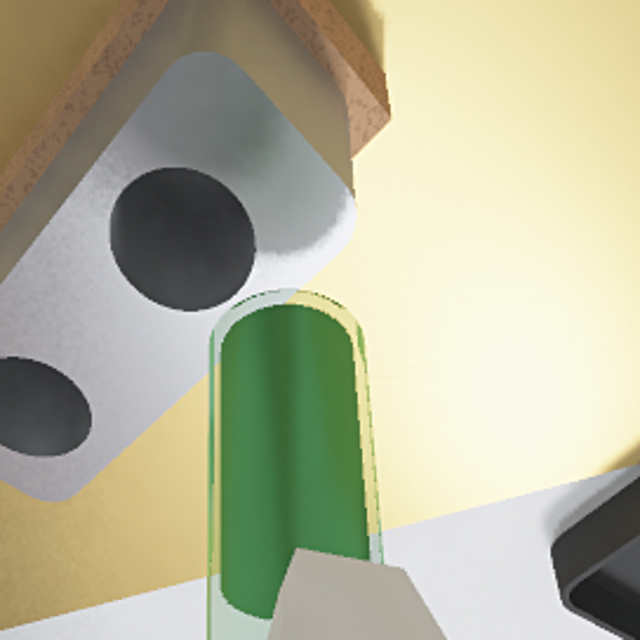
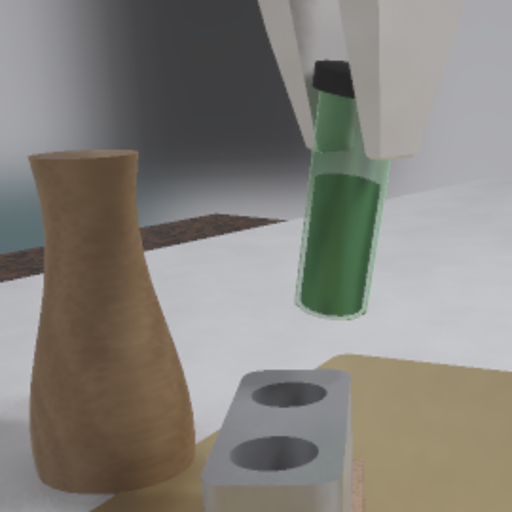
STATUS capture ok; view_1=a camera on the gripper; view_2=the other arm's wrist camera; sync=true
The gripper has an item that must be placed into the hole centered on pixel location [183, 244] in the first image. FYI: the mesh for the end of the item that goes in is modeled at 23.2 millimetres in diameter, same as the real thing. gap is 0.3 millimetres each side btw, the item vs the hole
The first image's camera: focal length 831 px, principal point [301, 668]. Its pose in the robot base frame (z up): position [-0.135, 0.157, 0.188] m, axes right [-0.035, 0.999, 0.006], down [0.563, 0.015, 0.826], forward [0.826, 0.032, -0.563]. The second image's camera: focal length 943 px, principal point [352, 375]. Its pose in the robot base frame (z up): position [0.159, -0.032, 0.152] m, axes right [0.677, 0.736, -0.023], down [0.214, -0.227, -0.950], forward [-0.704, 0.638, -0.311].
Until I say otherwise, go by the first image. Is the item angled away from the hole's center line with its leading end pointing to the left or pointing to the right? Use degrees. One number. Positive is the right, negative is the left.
-3

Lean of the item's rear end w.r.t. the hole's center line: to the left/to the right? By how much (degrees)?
3° right

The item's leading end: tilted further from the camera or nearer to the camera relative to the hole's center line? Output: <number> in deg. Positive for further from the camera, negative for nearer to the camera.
-11

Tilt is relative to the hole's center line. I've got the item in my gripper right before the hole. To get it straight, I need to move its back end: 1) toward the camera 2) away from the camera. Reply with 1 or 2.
1

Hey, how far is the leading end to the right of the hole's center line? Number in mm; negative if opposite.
17.2

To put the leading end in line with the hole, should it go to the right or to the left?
Left
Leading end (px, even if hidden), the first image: [286, 347]
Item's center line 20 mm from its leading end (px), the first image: [291, 458]
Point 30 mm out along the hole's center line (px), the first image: [167, 358]
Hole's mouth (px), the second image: [289, 394]
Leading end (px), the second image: [330, 307]
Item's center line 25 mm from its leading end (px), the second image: [341, 231]
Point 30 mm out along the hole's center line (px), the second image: [284, 301]
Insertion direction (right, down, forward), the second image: [0.02, 0.95, 0.31]
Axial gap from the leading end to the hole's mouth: 24.9 mm
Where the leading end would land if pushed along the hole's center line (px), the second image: [332, 382]
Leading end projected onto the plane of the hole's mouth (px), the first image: [287, 255]
